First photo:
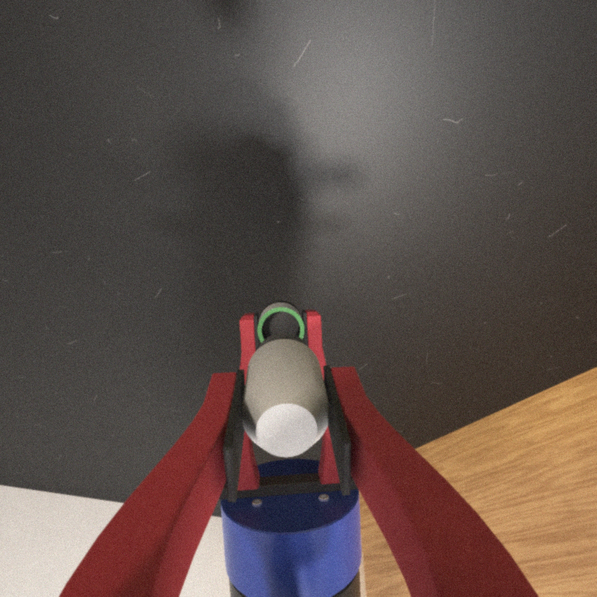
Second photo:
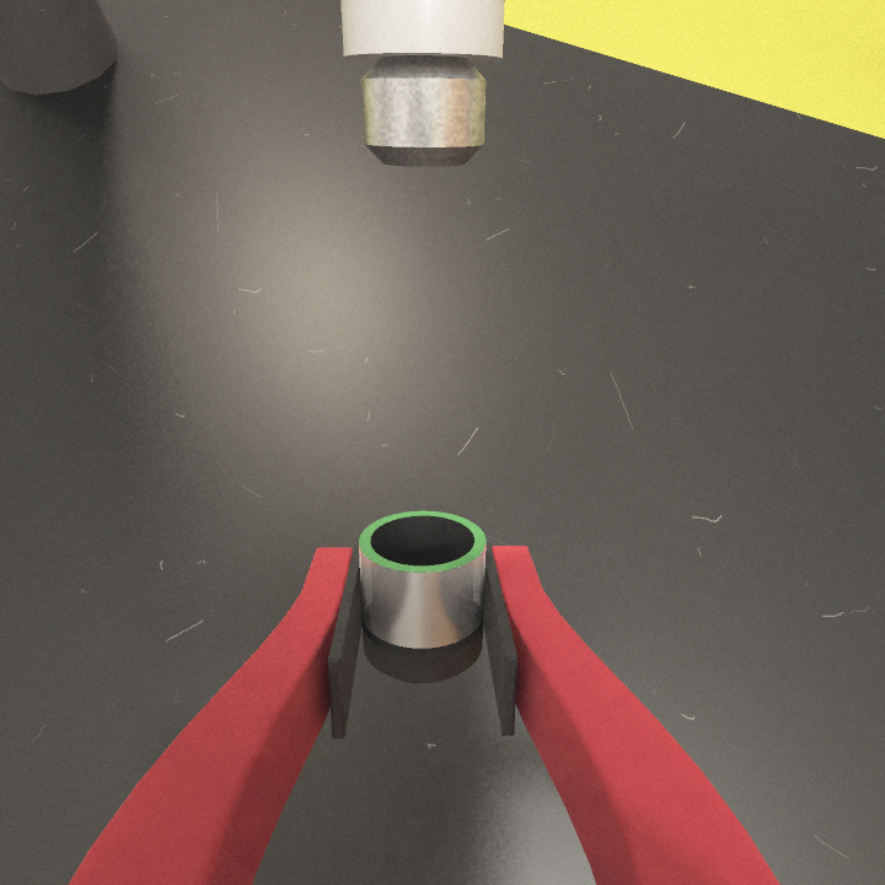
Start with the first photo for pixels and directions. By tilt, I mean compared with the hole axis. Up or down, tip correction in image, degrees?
Down 8°

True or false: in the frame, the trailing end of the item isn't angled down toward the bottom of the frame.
False

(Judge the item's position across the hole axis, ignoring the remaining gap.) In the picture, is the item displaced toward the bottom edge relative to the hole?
No

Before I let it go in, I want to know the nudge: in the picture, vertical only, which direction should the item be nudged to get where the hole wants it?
Down
